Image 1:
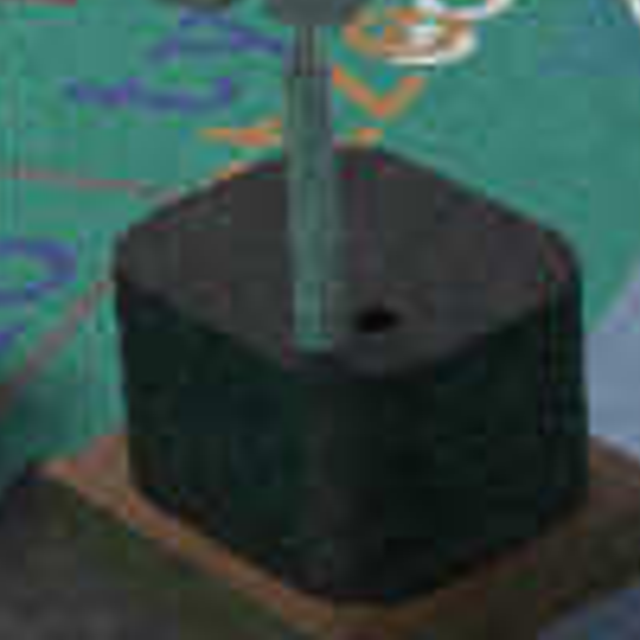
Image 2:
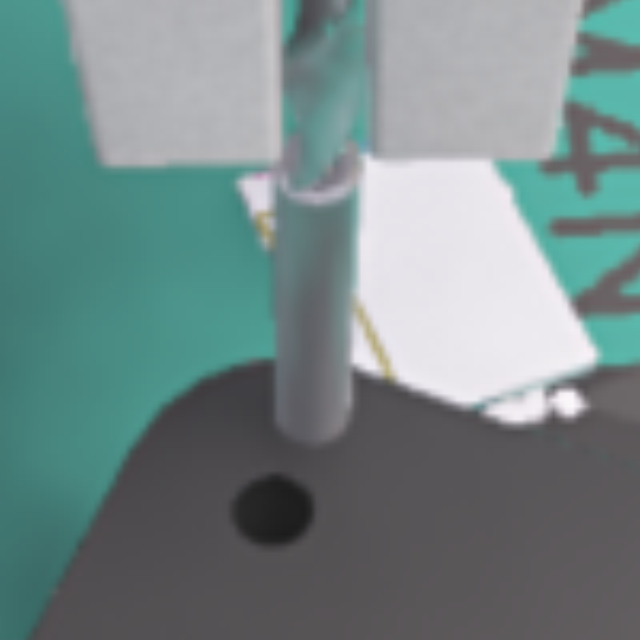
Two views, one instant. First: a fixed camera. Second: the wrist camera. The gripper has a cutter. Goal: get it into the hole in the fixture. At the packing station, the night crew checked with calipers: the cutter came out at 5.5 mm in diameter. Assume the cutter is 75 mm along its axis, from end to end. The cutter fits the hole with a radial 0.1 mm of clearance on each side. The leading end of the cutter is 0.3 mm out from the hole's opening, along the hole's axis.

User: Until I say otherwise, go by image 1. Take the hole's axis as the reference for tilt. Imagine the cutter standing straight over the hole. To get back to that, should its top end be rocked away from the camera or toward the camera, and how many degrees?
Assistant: Toward the camera, 3.3 degrees.
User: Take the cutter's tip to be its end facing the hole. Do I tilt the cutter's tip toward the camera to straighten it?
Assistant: No.
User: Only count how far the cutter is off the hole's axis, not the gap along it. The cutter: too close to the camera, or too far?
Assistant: Too close
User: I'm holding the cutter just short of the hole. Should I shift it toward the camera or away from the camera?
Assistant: I should shift it away from the camera.
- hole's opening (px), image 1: (376, 319)
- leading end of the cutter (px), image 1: (322, 345)
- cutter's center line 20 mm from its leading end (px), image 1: (313, 180)
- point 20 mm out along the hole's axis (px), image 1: (366, 160)
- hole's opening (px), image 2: (272, 509)
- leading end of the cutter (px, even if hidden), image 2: (312, 413)
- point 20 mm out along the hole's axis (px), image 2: (263, 364)
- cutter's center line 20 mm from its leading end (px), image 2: (315, 275)
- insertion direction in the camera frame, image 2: [0.00, 0.57, 0.82]
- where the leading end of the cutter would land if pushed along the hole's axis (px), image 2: (312, 415)
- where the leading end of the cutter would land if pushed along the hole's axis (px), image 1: (322, 347)
